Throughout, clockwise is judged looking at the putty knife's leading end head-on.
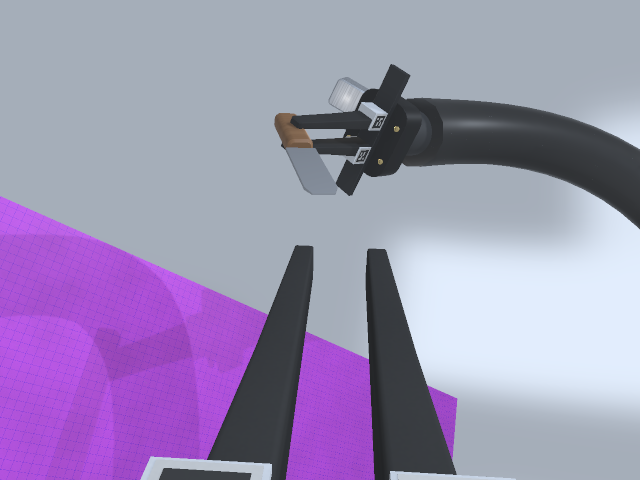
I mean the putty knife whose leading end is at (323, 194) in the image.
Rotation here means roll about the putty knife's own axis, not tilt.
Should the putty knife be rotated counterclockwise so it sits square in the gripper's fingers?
No
